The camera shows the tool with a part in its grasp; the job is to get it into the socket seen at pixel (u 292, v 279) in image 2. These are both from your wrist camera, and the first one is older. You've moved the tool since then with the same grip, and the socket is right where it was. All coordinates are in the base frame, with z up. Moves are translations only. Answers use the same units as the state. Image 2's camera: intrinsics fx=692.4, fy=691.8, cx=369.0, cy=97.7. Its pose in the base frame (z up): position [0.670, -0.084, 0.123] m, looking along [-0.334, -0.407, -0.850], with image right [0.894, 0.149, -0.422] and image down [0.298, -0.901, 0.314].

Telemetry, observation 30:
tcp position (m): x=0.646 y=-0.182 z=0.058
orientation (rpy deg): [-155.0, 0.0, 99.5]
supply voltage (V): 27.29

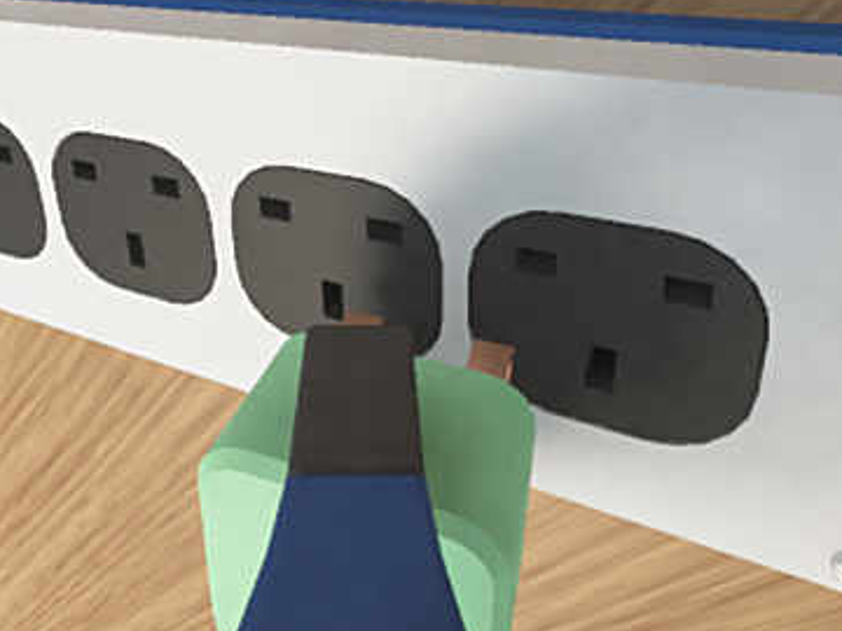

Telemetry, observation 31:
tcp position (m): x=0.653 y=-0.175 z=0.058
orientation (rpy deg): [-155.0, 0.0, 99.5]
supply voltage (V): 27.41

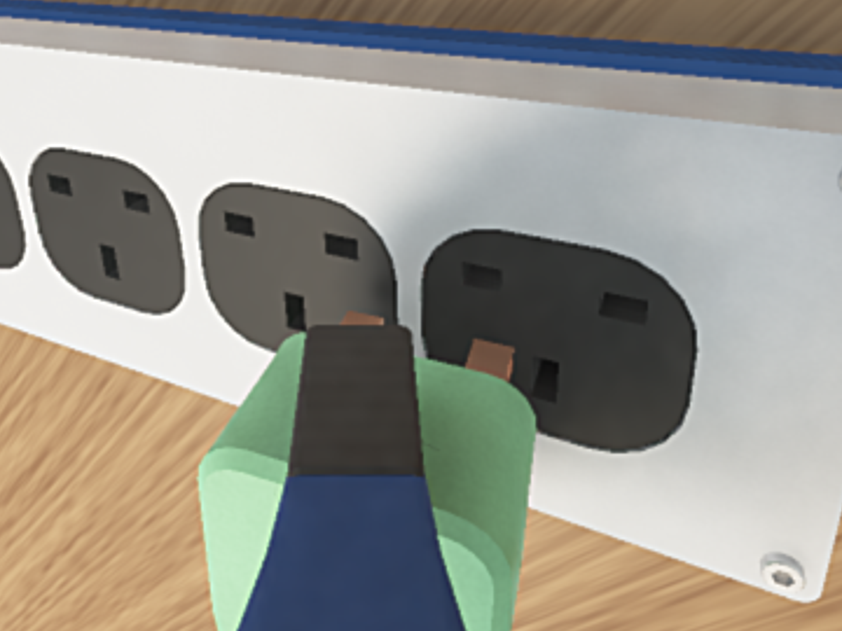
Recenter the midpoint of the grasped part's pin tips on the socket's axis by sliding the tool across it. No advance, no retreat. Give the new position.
x=0.623 y=-0.170 z=0.058
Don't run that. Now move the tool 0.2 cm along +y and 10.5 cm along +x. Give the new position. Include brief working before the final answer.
Now at x=0.653 y=-0.175 z=0.058
Move by x=0.105 y=0.002 z=0.000
x: 0.653 + 0.105 = 0.758
y: -0.175 + 0.002 = -0.173
z: 0.058 + 0.000 = 0.058
Final answer: x=0.758 y=-0.173 z=0.058
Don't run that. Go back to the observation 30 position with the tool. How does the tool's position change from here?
x=-0.007 y=-0.007 z=0.000
